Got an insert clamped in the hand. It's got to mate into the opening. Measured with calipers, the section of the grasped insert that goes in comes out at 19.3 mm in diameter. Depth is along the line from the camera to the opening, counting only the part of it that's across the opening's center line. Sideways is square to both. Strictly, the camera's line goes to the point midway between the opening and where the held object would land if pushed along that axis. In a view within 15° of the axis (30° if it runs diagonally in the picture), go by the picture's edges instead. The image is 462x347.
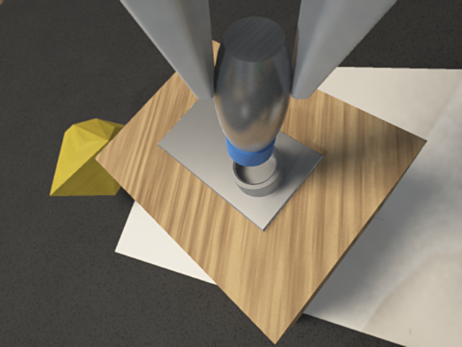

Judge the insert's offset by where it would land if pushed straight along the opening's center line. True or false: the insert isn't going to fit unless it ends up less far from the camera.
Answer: False
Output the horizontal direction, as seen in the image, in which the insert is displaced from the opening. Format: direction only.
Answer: right
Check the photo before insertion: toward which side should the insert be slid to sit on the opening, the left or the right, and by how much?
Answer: The left, 1.5 mm
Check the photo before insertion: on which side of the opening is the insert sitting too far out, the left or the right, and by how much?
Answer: The right, 1.5 mm
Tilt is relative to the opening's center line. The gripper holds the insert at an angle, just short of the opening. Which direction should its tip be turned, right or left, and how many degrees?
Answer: Right, 12 degrees
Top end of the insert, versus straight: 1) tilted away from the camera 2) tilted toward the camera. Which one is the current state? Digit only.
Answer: 2
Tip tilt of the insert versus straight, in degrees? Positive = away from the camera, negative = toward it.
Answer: +5°
